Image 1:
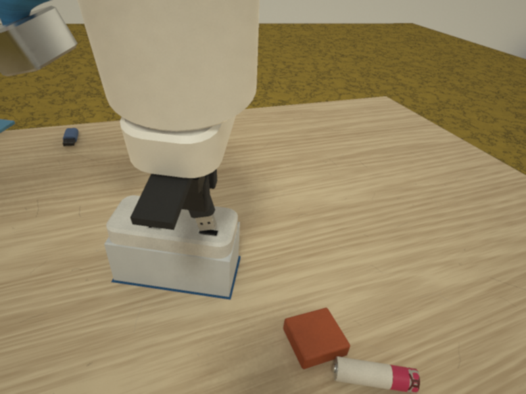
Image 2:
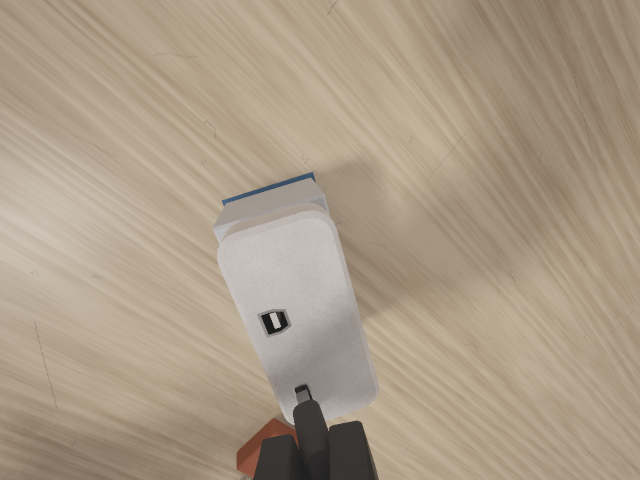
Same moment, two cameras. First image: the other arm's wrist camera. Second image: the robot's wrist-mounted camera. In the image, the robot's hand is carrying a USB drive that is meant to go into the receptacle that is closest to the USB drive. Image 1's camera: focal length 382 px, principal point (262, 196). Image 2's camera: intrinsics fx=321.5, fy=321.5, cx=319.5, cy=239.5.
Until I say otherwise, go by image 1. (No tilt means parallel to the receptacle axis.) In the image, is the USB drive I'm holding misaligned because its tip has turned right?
Yes

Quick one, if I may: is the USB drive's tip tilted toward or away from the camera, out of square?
Toward
